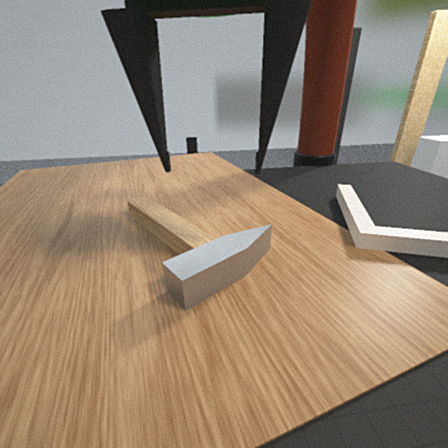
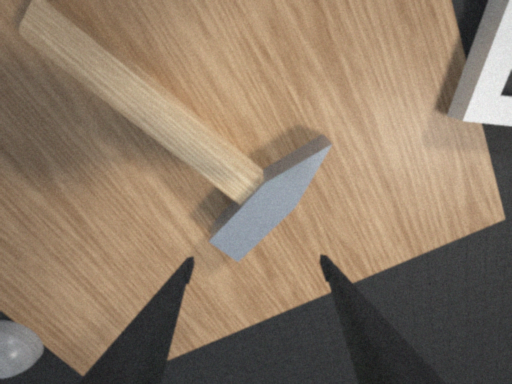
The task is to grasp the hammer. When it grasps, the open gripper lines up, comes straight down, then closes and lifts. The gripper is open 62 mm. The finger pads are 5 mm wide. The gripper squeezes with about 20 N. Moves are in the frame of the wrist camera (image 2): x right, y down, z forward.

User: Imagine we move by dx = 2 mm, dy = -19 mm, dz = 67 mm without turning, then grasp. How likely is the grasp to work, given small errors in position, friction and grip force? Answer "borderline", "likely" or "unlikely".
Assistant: borderline
